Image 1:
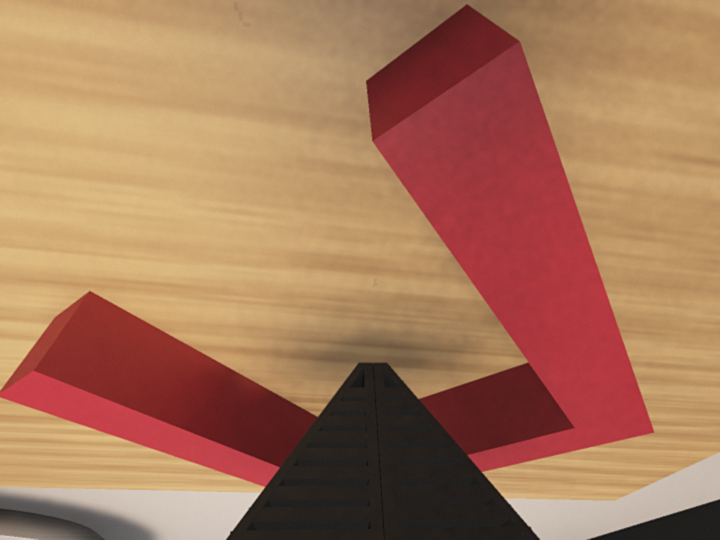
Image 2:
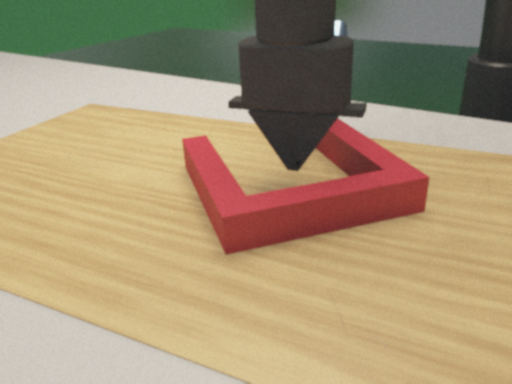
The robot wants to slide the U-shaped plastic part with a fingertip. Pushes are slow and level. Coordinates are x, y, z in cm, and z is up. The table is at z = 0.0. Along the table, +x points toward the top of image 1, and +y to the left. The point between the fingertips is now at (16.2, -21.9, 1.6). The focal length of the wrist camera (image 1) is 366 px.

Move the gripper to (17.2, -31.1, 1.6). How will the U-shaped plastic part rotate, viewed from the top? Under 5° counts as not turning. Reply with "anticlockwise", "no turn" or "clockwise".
clockwise

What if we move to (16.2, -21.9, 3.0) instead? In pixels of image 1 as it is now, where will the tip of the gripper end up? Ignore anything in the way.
(373, 418)
